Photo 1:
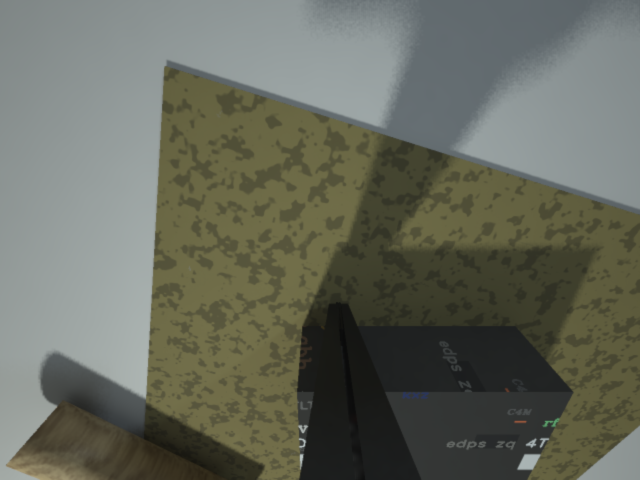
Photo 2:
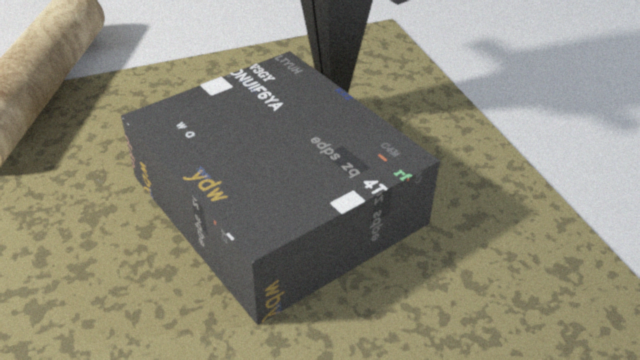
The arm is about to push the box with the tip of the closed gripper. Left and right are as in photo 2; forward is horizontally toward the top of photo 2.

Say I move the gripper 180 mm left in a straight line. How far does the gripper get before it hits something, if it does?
About 10 mm
